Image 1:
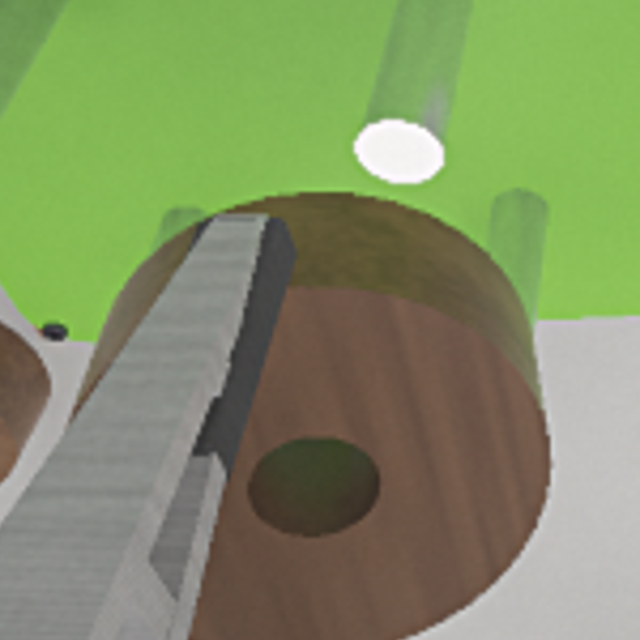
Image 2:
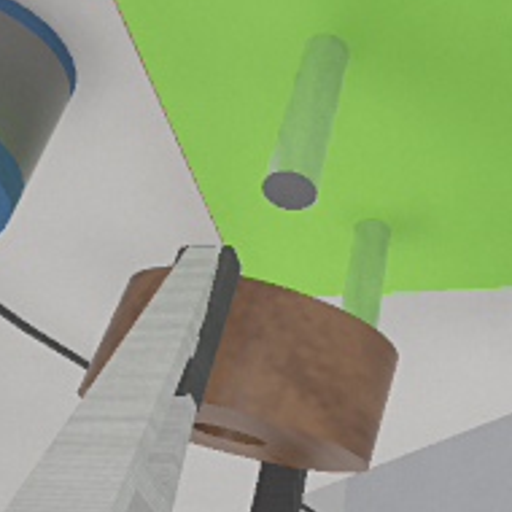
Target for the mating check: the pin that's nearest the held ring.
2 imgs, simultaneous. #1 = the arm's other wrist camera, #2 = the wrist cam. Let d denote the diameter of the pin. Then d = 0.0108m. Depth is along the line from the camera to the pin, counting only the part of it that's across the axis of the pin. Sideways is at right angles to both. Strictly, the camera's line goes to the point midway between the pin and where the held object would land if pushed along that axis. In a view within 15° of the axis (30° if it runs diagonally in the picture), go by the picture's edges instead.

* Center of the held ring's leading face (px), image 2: (267, 325)
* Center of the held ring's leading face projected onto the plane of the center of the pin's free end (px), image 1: (380, 157)
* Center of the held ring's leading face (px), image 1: (324, 374)
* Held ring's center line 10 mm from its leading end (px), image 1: (319, 432)

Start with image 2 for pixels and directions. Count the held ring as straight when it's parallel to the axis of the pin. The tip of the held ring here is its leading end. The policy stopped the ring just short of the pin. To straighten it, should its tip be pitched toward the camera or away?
Its tip should be pitched away from the camera.
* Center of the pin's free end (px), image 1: (399, 152)
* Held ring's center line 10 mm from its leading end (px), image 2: (246, 383)
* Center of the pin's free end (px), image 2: (289, 191)

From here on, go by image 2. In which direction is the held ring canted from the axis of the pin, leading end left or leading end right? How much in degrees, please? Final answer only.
Right, 5°

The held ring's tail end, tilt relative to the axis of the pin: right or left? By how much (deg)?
Left, 5°
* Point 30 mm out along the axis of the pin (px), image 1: (353, 343)
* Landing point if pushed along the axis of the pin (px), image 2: (302, 187)
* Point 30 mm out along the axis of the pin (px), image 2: (257, 311)

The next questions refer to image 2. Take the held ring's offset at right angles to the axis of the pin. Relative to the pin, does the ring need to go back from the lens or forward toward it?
Back from the lens, 1.7 mm.

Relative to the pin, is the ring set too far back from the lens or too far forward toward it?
Too far forward toward the lens, 1.7 mm.

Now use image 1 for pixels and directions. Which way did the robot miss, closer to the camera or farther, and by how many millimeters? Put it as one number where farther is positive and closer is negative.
+1.6 mm
